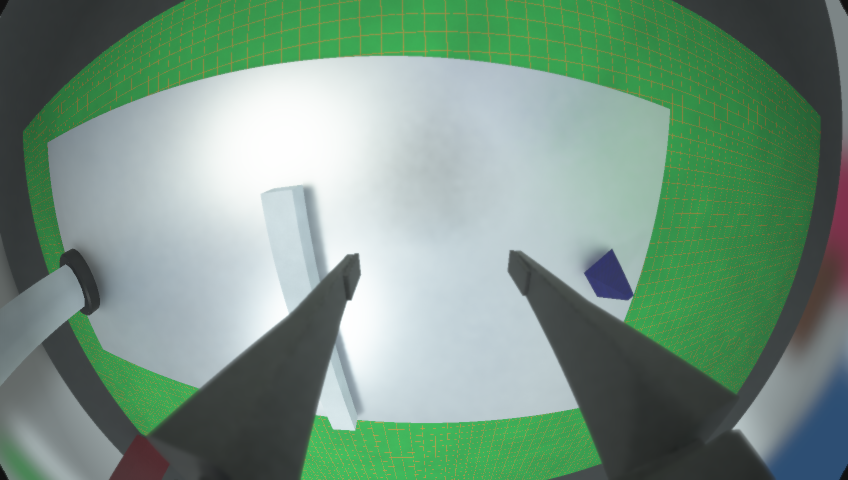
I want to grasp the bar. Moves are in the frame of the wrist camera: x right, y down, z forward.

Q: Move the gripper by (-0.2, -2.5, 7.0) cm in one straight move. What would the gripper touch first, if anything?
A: The table
